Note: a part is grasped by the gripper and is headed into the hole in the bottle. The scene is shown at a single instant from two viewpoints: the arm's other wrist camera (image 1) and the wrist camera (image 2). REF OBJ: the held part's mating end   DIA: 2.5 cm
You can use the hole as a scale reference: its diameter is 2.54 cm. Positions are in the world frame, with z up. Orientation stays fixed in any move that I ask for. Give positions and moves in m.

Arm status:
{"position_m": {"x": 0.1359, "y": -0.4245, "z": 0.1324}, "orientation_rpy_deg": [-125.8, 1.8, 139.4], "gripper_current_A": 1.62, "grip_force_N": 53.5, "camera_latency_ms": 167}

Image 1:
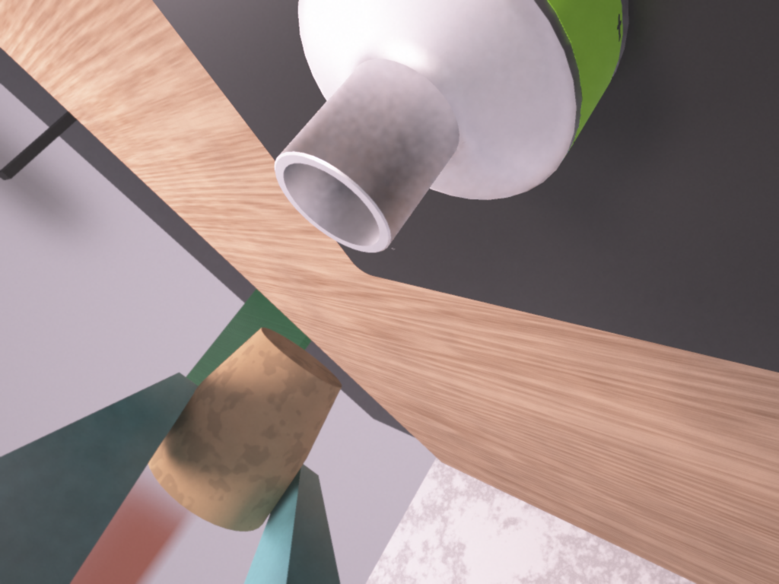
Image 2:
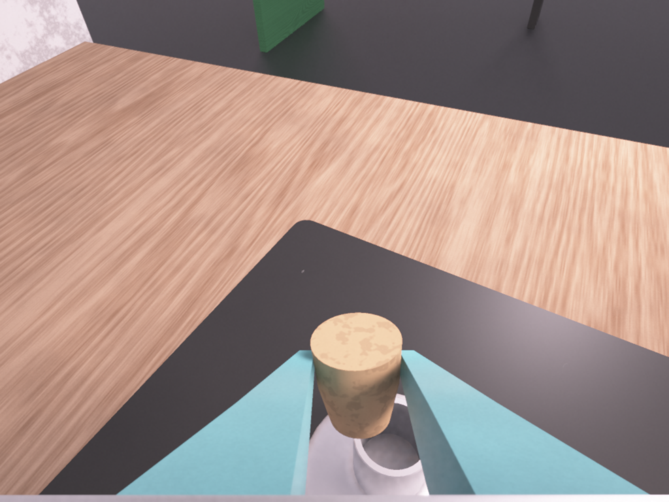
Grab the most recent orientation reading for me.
[-125.8, 1.8, 139.4]

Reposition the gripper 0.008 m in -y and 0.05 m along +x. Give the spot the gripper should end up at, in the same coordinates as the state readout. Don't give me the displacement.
{"x": 0.1859, "y": -0.4325, "z": 0.1324}
